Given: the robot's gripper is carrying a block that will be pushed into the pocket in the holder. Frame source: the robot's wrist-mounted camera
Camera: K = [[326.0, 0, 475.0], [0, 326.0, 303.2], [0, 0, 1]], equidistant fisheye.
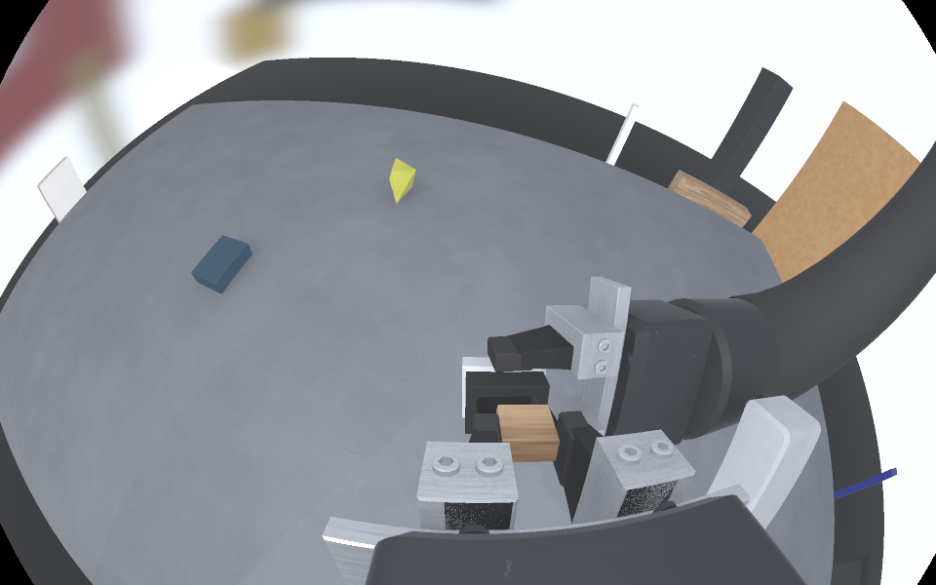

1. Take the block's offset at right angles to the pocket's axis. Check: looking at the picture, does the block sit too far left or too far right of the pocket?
Too far right
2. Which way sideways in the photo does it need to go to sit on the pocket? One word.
left
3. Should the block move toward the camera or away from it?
toward
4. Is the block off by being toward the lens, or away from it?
Away from the lens, 2 mm.
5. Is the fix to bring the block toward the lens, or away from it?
Toward the lens, 2 mm.
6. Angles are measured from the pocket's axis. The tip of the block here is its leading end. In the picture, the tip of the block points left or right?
right
